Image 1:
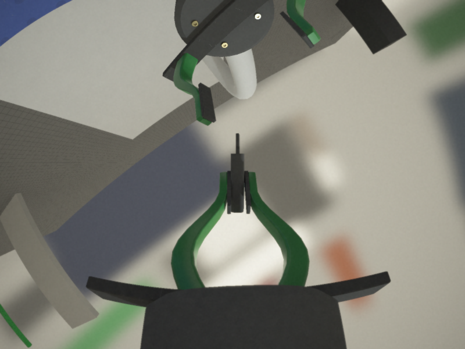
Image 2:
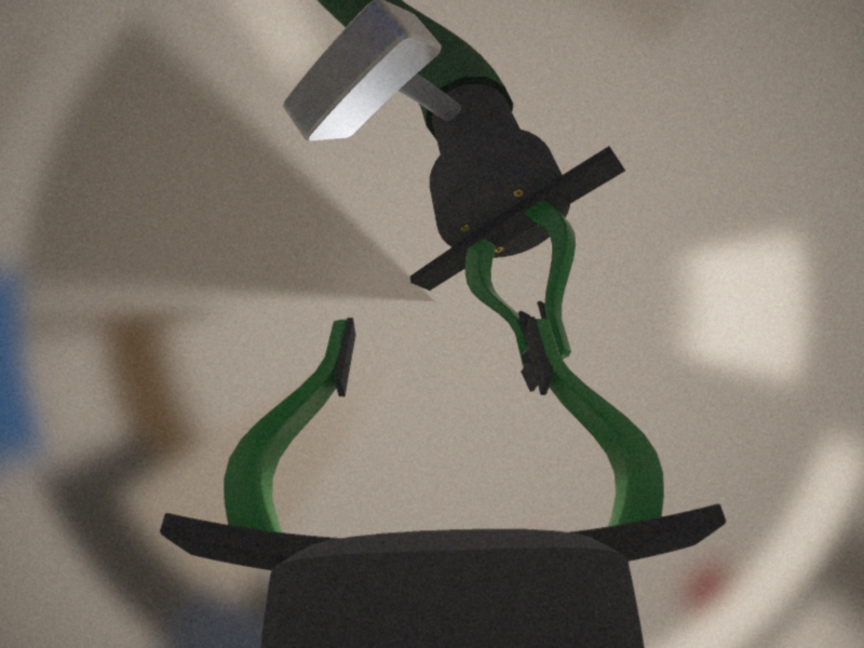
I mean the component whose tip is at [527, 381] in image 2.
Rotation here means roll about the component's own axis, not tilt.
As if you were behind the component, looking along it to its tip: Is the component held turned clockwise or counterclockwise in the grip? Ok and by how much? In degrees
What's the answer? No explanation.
Counterclockwise, 6°
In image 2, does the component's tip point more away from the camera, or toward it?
Toward
